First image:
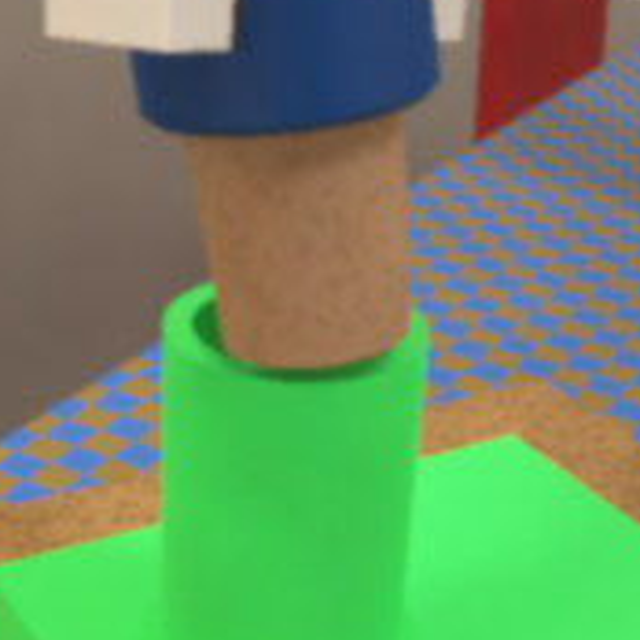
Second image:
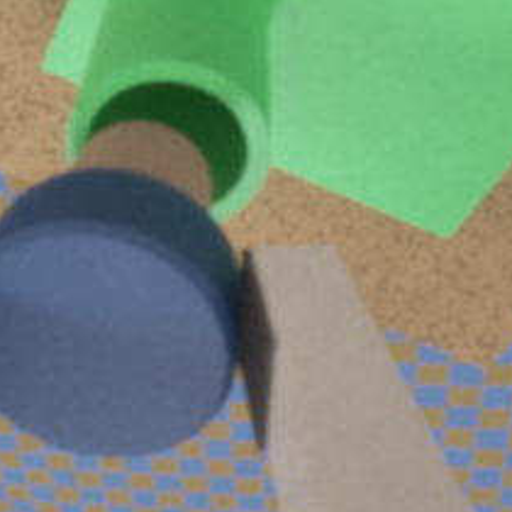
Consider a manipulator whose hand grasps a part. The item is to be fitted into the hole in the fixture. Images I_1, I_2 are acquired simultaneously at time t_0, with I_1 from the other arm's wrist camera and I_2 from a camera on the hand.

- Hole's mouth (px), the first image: (296, 324)
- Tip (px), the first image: (317, 332)
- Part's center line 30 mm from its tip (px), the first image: (280, 23)
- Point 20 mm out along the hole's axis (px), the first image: (303, 131)
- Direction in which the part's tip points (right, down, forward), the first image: [0.16, 0.91, 0.37]
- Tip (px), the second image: (141, 186)
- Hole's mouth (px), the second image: (166, 151)
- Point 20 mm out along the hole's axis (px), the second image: (151, 250)
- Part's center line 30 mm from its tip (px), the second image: (101, 316)
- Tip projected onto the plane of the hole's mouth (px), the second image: (142, 179)
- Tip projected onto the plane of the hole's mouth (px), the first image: (317, 347)

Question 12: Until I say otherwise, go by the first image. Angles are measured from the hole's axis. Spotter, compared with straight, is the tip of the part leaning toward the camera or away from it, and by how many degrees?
Toward the camera, 3.6°

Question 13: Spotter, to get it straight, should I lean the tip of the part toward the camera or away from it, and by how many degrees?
Away from the camera, 3.6°

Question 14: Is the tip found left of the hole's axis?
No

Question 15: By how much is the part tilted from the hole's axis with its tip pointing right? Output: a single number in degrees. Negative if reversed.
8.6

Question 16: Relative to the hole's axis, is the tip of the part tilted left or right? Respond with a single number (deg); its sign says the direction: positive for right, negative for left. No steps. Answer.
8.6

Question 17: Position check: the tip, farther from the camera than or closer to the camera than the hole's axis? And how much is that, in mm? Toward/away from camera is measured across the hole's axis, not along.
Closer, 5 mm
